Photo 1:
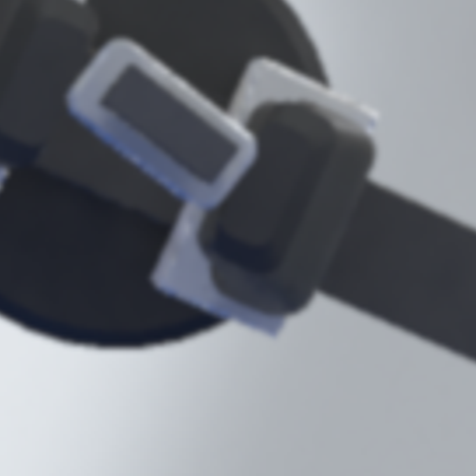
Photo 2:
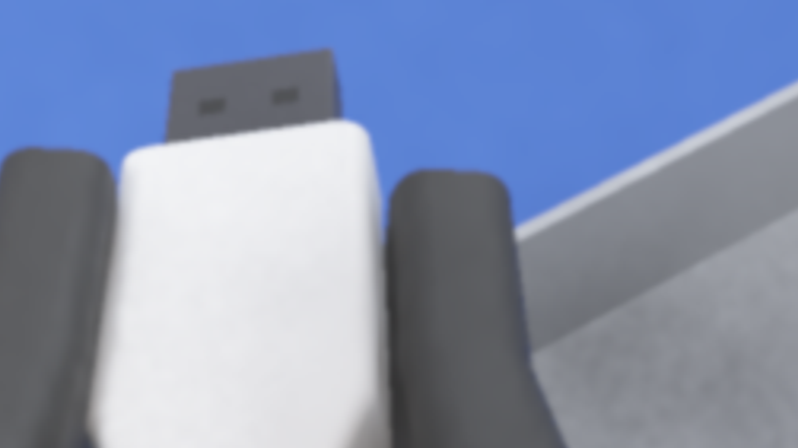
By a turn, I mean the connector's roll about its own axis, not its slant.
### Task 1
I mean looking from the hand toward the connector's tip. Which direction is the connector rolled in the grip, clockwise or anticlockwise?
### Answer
anticlockwise
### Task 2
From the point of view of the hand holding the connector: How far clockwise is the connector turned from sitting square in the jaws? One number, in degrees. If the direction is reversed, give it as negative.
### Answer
-13
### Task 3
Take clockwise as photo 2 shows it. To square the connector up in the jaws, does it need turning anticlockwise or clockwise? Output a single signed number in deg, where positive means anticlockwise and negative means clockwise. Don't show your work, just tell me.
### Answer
-13
